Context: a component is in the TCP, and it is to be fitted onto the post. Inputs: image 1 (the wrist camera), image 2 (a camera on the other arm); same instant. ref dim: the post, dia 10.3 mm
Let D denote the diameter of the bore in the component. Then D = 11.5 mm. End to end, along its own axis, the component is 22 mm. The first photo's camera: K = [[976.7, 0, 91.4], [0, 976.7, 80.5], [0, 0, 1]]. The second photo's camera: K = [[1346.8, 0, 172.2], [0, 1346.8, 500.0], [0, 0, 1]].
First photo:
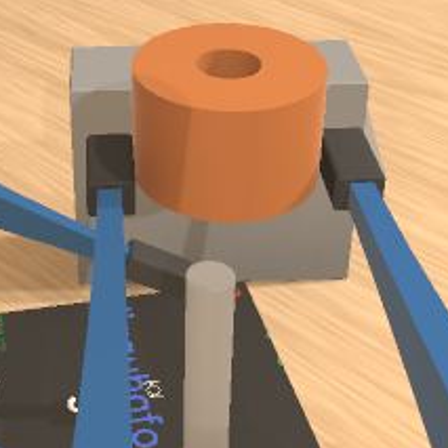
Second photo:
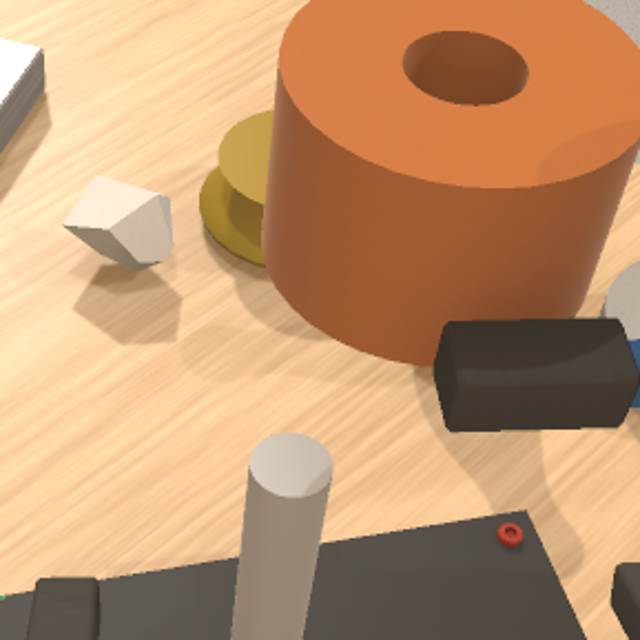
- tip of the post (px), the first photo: (210, 276)
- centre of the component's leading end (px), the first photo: (224, 169)
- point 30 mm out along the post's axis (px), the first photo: (214, 155)
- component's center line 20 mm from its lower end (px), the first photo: (228, 73)
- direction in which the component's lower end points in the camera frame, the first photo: [0.03, 0.88, 0.47]
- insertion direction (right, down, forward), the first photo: [0.03, 0.88, 0.47]
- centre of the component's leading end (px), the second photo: (424, 250)
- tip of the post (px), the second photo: (291, 464)
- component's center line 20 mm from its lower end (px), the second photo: (461, 85)
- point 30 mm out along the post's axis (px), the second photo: (317, 284)
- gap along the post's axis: 34 mm
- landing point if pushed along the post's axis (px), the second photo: (377, 457)
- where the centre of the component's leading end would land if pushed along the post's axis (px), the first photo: (219, 310)
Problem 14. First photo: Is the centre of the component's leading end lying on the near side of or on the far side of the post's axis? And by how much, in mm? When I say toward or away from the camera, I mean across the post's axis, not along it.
near side, 11 mm
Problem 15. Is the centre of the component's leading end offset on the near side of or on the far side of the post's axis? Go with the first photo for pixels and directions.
near side
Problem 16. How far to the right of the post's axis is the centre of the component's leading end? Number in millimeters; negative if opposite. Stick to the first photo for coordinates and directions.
2
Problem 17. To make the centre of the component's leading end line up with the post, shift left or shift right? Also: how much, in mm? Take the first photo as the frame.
left, 2 mm
